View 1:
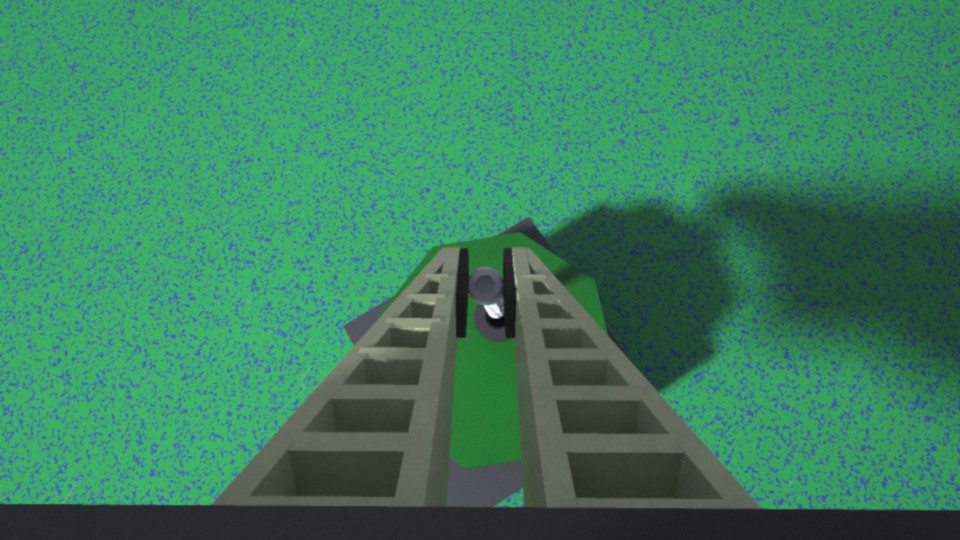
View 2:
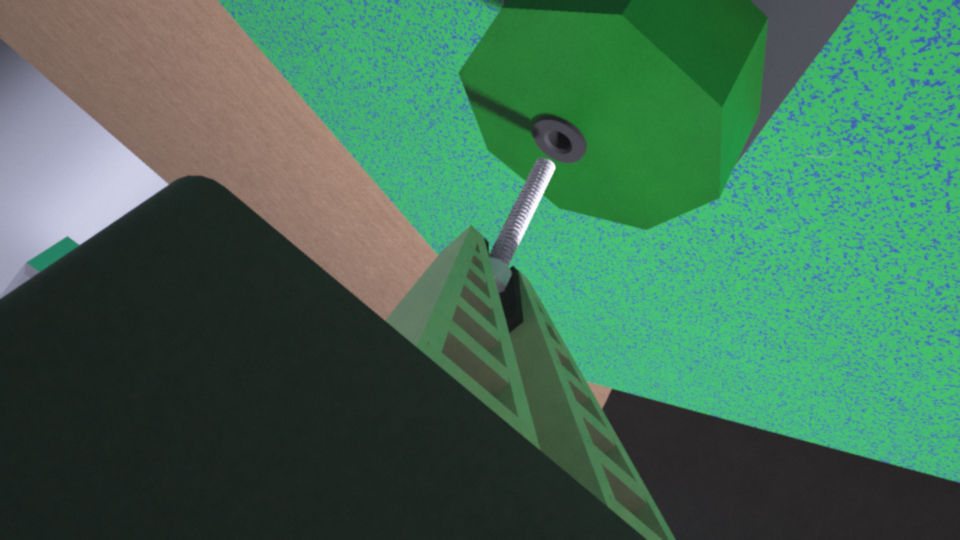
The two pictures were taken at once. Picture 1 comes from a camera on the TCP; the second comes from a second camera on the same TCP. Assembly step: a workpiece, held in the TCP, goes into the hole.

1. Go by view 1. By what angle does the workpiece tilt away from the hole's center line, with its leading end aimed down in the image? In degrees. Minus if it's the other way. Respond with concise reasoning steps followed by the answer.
Leading end at (496, 309)
30 mm back along its center line: (489, 293)
If it were straight, that would be at (495, 280)
The difference has a component of 12.0 px down in the image
At about 3.48 px/mm, that's 12.0 / 3.48 = 3.4 mm
Its back end leans asin(3.4 / 30) = 7° that way, so its leading end points up in the image
Answer: -7
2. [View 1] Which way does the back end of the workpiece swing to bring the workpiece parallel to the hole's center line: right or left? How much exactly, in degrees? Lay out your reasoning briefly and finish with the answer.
Leading end at (496, 309)
30 mm back along its center line: (489, 293)
If it were straight, that would be at (495, 280)
The difference has a component of 6.2 px left
At about 3.64 px/mm, that's 6.2 / 3.64 = 1.7 mm
Its back end leans asin(1.7 / 30) = 3° that way, so its leading end points right
Answer: right, 3 degrees
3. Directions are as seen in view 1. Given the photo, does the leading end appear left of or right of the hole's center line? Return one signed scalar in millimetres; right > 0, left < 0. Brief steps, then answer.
Leading end at (496, 309), hole at (498, 316)
Gap along the axis ≈ 8.6 mm
Pushed straight in, it lands at (496, 315)
Its miss has a component of 1.9 px left
Scale that way ≈ 2.98 px/mm
Offset = 1.9 / 2.98 = 0.6 mm
Answer: -0.6
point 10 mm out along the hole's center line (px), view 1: (498, 308)
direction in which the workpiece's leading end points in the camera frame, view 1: [0.09, 0.21, 0.97]
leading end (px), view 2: (545, 164)
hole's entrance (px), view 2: (557, 142)
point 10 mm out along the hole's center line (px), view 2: (542, 166)
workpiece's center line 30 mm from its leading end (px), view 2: (506, 245)
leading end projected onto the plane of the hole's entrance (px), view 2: (559, 143)
